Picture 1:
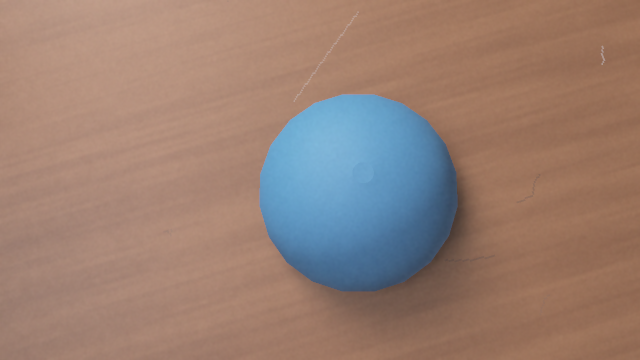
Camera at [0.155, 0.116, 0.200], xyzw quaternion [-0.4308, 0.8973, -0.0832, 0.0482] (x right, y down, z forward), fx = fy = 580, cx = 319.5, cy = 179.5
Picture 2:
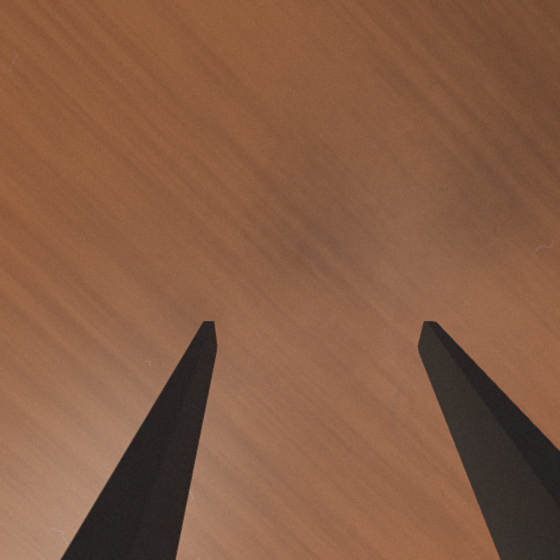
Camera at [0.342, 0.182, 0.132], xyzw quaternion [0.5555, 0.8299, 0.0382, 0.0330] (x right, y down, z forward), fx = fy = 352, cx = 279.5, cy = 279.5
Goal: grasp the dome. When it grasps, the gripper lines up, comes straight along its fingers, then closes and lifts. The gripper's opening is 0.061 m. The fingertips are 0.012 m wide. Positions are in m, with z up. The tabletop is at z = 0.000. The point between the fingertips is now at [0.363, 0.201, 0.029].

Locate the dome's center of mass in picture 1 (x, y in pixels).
[359, 185]
